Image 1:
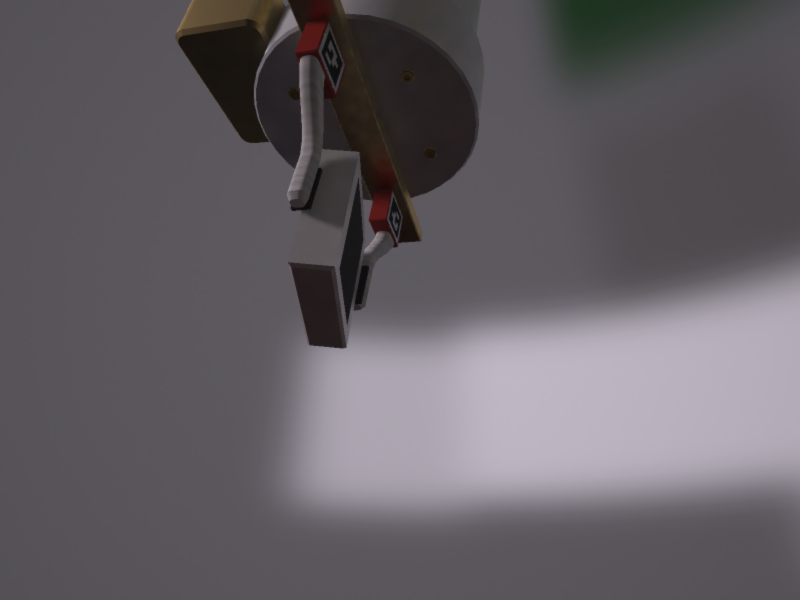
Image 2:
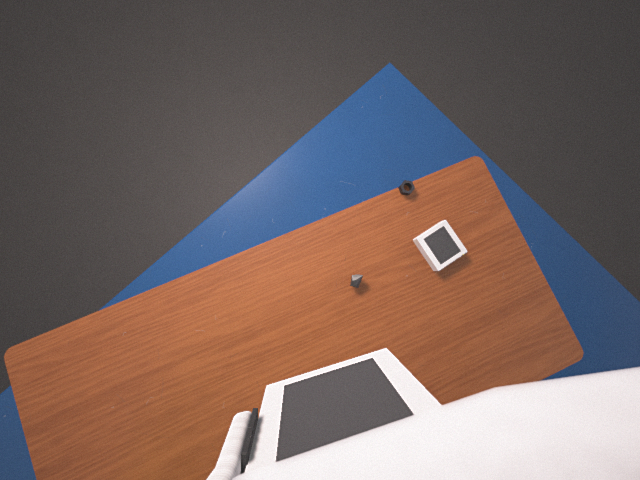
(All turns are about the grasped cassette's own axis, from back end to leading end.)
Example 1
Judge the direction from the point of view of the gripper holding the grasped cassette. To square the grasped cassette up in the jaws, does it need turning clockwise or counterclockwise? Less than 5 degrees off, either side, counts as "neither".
clockwise

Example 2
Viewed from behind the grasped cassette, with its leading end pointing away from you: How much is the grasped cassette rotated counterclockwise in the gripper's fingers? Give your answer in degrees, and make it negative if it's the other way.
15
